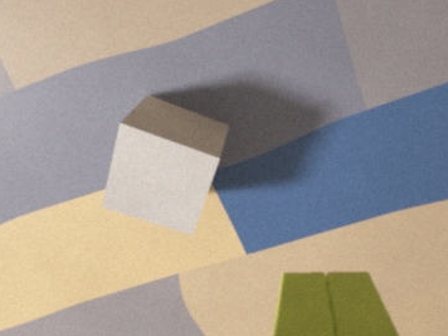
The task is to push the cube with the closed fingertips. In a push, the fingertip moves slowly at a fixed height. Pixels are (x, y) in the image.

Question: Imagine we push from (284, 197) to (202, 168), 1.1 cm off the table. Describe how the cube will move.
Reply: It slides along with almost no turn.
